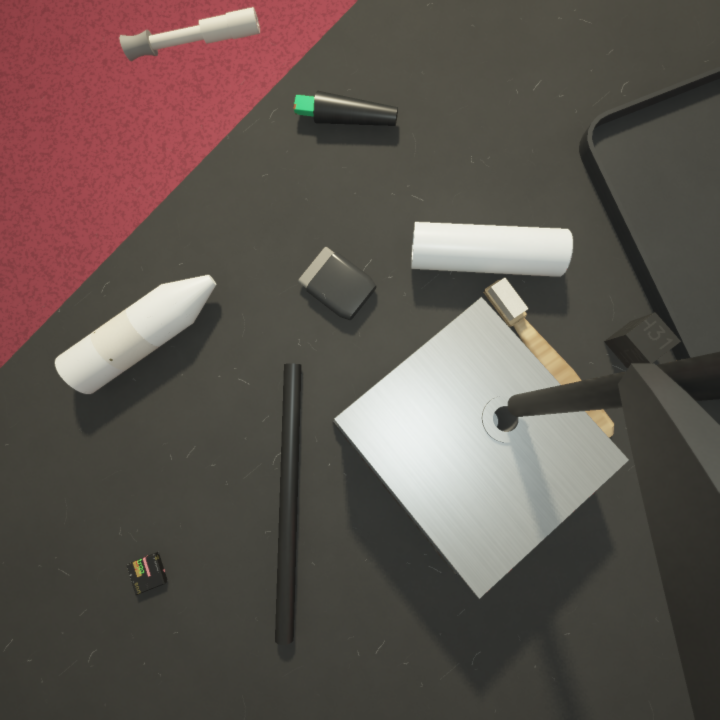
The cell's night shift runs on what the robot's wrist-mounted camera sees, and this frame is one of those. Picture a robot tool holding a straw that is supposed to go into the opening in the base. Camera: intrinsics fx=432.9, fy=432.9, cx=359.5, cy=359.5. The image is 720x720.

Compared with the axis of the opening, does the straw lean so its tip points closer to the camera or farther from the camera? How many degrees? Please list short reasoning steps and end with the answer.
If it were straight, the straw would be seen about 21° from end-on
It's seen about 25° from end-on
Its rear end leans 25 - 21 = 4° farther from the camera, so its tip points closer to the camera
Answer: Closer, 4°
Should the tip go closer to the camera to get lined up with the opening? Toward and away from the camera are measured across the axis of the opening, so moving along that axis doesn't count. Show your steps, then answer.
Tip at (518, 405), opening at (505, 418)
Gap along the axis ≈ 8.9 mm
Pushed straight in, it lands at (511, 406)
Its miss has a component of 7.7 px farther from the camera
Scale that way ≈ 2.15 px/mm
Offset = 7.7 / 2.15 = 3.6 mm
Answer: Yes
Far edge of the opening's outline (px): (518, 417)
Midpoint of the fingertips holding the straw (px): (665, 370)
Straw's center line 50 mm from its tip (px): (584, 395)
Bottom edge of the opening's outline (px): (508, 431)
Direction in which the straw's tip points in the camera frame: [-0.08, 0.17, 0.98]
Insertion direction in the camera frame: [0.00, 0.17, 0.99]
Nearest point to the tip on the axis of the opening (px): (512, 418)
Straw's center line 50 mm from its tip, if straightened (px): (573, 395)
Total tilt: 4°
